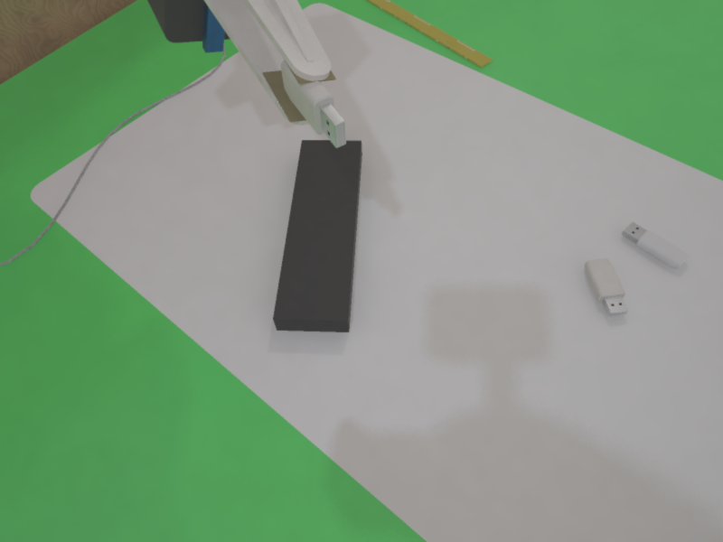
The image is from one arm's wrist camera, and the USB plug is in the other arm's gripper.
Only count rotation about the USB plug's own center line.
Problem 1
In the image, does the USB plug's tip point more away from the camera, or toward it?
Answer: Toward
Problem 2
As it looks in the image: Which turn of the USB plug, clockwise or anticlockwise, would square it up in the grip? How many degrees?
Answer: 15° clockwise
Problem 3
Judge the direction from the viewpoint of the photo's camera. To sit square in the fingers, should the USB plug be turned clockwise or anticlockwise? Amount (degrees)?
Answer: 15° clockwise
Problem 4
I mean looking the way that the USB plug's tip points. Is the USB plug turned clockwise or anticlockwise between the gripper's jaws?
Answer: Clockwise
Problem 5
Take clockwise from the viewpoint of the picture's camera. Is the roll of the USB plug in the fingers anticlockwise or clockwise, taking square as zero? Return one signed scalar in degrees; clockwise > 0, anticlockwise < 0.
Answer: -15
